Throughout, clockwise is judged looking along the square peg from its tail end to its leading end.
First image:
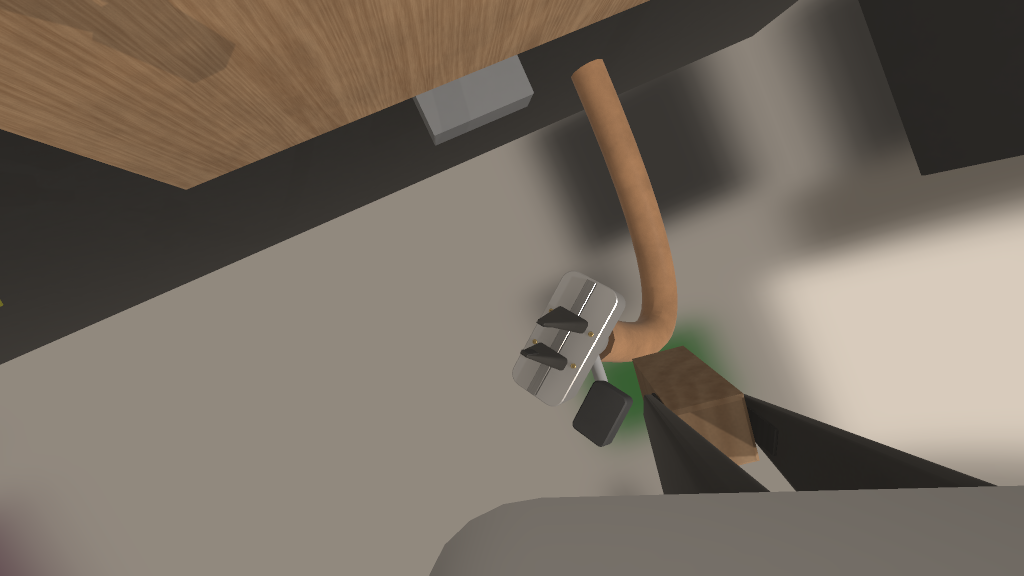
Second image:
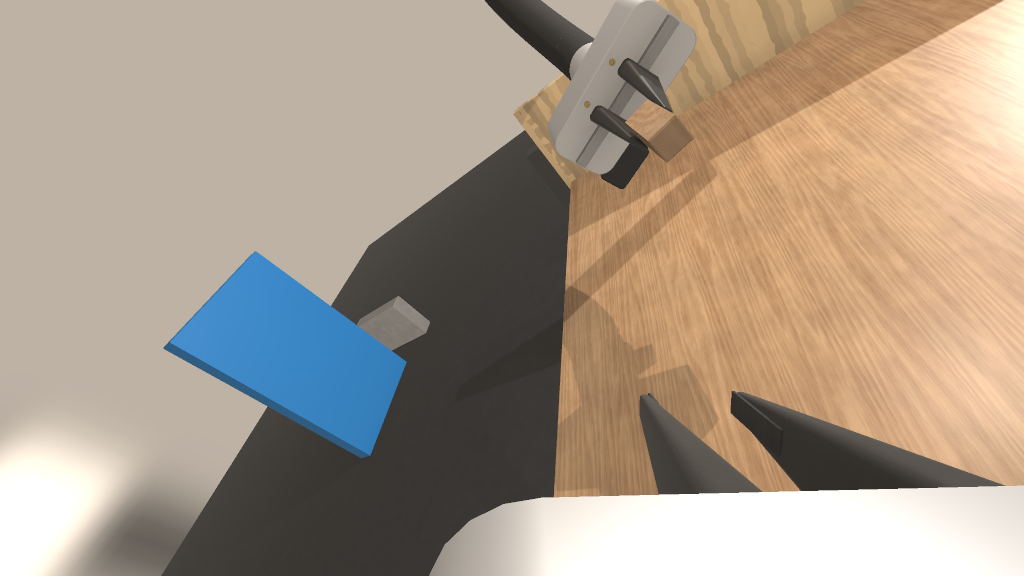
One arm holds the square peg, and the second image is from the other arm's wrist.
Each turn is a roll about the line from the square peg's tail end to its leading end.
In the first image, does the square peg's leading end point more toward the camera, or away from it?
away

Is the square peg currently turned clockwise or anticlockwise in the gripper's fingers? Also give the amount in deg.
anticlockwise, 15 deg
